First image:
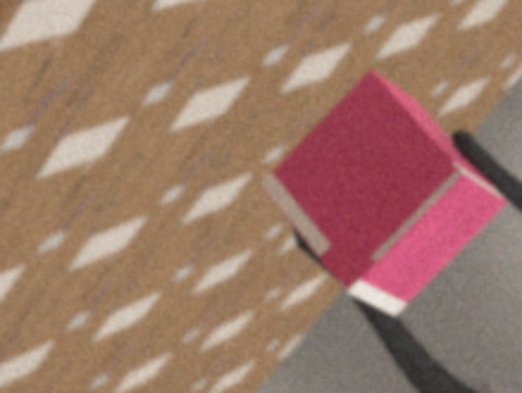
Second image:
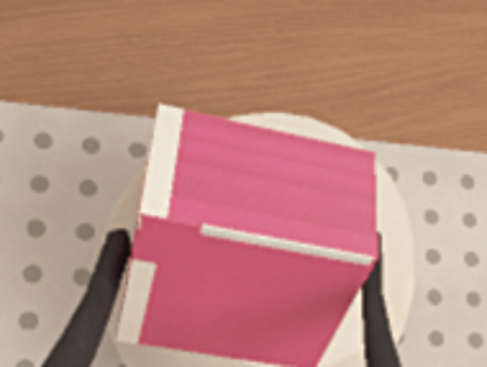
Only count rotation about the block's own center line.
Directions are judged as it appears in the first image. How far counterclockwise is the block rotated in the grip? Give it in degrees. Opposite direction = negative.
18
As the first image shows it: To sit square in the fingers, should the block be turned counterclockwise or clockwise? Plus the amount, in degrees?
18° clockwise
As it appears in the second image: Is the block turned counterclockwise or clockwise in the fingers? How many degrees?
18° clockwise
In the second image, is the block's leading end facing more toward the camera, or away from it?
Away
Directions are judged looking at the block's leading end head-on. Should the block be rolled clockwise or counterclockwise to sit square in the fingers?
Clockwise
